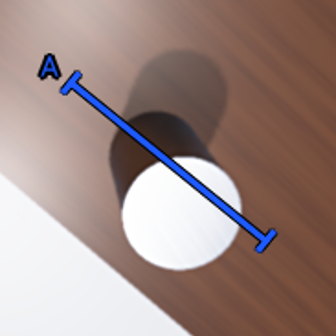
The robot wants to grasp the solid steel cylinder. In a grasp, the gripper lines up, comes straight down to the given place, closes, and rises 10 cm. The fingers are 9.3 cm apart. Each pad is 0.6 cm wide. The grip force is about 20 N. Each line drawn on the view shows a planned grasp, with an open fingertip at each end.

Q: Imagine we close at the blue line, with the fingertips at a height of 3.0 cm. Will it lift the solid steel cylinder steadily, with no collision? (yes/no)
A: yes
